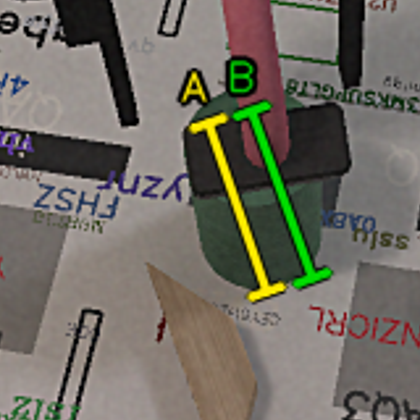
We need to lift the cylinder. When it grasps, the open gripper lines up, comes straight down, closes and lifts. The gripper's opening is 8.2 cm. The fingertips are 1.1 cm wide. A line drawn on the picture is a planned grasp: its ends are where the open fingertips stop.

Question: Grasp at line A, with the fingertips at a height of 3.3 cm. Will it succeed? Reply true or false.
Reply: true
